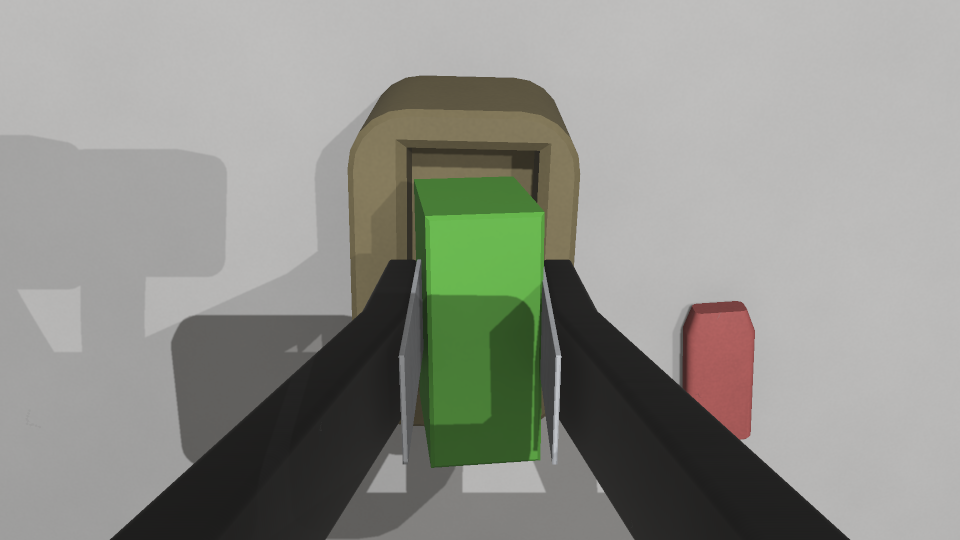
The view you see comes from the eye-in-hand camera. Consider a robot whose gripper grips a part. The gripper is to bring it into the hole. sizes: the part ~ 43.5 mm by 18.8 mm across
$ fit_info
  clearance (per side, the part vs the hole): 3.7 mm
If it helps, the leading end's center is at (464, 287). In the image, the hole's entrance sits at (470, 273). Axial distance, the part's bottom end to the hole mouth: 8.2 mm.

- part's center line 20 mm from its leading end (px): (477, 322)
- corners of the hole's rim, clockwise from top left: (405, 149), (540, 153), (528, 385), (407, 382)
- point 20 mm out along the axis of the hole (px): (469, 313)
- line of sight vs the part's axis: 19°
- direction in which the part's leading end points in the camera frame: [-0.13, -0.29, 0.95]
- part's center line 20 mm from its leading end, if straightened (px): (462, 330)
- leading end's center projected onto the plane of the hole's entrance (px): (465, 271)

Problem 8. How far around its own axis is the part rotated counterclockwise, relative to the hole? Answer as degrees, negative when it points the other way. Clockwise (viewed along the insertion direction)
1

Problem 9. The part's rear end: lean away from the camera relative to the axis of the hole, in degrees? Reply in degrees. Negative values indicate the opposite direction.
-5

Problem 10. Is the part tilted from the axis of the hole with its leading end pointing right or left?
left
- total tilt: 9°
